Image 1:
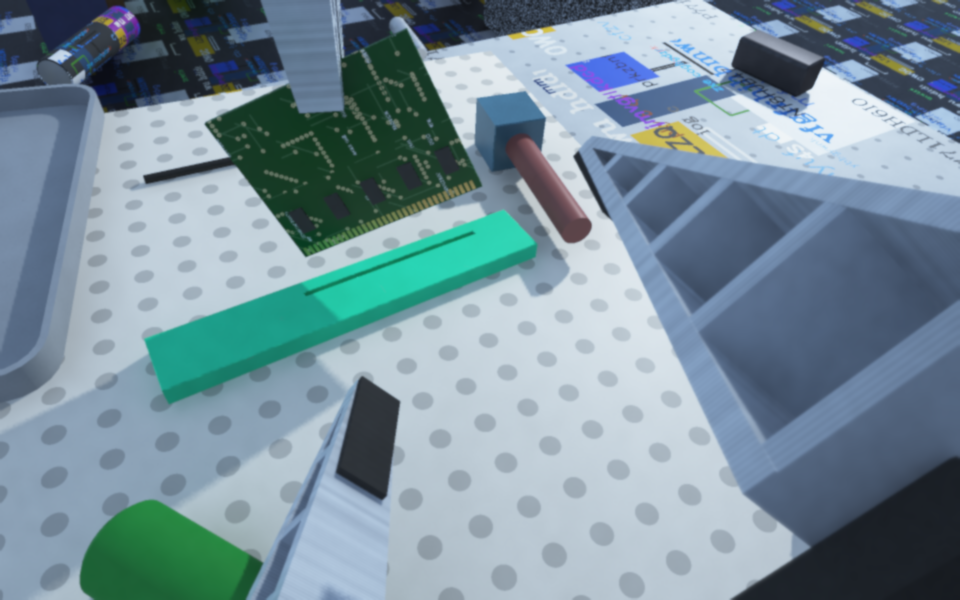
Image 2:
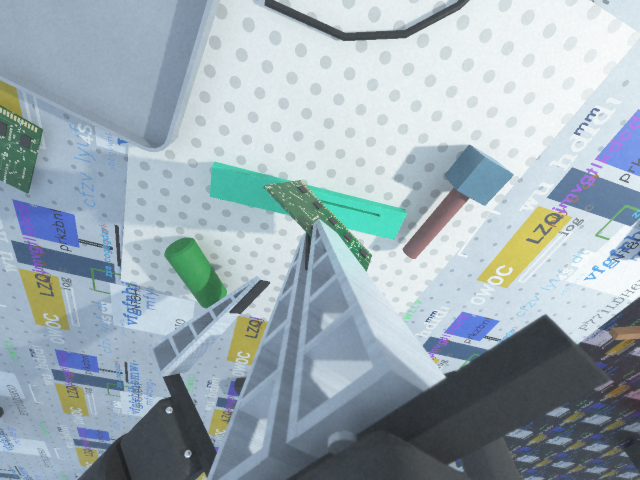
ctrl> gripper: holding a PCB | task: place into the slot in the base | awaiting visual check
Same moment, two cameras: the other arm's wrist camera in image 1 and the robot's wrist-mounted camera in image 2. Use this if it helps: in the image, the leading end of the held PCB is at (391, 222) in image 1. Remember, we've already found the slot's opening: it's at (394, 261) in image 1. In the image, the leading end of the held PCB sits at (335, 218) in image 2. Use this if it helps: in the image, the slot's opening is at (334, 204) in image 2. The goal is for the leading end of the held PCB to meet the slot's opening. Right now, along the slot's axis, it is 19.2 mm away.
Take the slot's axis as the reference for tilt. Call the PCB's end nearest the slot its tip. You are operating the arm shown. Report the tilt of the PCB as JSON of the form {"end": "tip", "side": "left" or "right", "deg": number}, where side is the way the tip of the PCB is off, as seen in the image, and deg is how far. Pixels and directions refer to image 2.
{"end": "tip", "side": "right", "deg": 12}

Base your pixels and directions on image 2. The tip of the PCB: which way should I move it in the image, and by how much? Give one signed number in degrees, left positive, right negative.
12°

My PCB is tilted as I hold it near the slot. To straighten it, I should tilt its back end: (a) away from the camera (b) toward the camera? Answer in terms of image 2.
a

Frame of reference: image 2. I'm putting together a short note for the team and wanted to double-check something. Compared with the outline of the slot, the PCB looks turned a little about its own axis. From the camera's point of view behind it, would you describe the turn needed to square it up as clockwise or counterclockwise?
Counterclockwise

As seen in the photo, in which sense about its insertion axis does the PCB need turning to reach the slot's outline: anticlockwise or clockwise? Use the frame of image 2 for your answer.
anticlockwise

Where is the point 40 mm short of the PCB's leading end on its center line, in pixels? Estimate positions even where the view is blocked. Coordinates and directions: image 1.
(333, 127)

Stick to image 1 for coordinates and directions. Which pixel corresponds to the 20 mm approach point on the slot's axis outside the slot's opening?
(391, 220)

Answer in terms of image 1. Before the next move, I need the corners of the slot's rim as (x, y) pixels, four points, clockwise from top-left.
(306, 291), (470, 231), (472, 234), (308, 294)

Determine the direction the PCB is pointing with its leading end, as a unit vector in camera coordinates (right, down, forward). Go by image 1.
[0.38, 0.68, 0.62]

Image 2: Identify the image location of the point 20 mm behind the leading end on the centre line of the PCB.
(329, 223)

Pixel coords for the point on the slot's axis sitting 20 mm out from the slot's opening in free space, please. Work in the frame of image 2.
(335, 218)

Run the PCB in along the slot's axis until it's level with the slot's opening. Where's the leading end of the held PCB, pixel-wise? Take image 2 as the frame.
(334, 204)

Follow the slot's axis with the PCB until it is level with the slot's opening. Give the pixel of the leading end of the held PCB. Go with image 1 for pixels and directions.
(394, 261)

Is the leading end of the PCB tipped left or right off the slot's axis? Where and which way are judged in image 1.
right

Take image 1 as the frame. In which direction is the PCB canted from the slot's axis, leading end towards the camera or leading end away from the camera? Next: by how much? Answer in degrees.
towards, 8 degrees

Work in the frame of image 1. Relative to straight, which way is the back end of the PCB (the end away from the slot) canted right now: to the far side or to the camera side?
Far side
